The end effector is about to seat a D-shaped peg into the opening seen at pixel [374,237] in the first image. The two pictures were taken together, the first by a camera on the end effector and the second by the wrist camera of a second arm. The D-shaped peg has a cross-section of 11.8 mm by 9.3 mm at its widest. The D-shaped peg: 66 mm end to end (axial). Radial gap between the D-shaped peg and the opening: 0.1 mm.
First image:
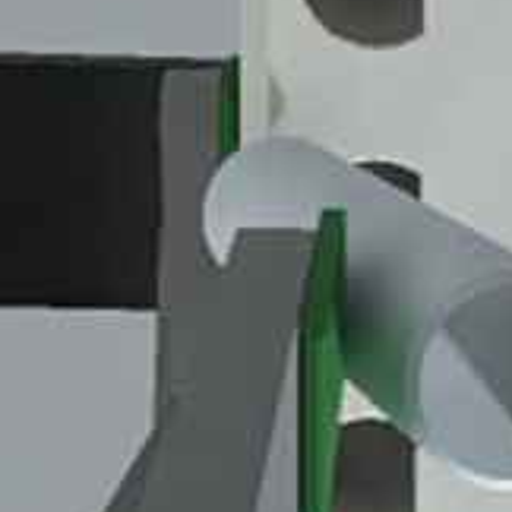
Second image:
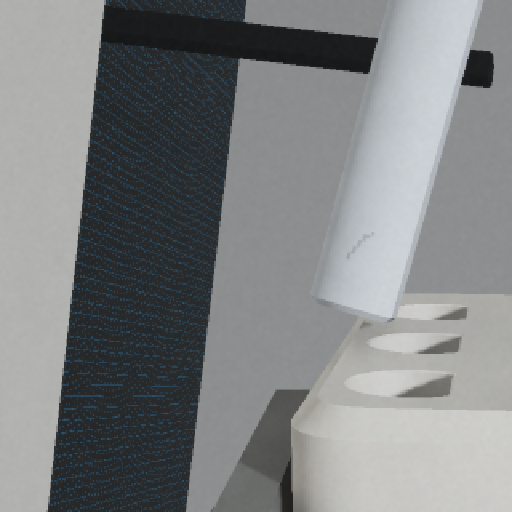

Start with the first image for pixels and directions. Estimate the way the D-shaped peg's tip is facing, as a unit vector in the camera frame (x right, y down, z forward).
[-0.23, -0.17, 0.96]
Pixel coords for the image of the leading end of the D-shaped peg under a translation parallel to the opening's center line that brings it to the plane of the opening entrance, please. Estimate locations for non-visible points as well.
(281, 205)
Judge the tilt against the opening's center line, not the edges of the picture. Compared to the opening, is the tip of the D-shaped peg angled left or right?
Left.
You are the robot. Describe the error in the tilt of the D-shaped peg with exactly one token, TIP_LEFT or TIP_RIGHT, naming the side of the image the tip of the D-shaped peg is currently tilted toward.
TIP_LEFT
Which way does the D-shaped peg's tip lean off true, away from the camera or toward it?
Away
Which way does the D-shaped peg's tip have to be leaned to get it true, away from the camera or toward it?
Toward
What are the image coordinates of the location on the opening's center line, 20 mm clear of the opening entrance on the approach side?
(364, 322)
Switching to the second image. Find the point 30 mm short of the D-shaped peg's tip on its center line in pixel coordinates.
(437, 36)
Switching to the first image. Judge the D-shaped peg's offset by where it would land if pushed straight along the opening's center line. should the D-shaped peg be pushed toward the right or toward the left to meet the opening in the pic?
toward the right
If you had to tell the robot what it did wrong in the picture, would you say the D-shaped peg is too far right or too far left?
I'd say it's too far left.
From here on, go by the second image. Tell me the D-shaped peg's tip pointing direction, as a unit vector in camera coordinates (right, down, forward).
[-0.27, 0.96, 0.12]
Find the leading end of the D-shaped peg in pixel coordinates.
(362, 315)
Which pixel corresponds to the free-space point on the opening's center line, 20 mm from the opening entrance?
(427, 148)
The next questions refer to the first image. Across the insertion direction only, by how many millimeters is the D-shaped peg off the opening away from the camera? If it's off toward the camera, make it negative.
-1 mm
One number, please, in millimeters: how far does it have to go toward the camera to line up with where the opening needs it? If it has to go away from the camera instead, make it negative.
-1 mm
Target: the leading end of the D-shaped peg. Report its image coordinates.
(279, 214)
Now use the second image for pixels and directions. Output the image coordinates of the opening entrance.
(426, 342)
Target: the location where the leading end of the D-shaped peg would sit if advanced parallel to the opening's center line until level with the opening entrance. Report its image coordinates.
(362, 337)
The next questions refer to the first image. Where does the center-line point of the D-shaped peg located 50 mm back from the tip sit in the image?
(442, 329)
